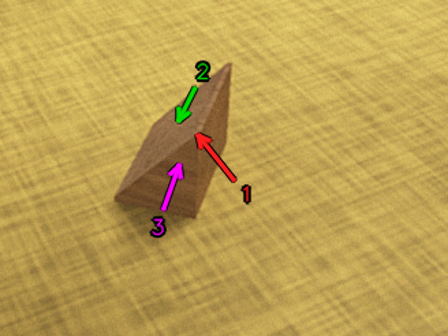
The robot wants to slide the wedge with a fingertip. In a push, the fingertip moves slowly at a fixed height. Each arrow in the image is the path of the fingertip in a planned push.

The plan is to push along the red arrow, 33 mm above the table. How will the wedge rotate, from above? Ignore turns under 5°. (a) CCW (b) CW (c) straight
b
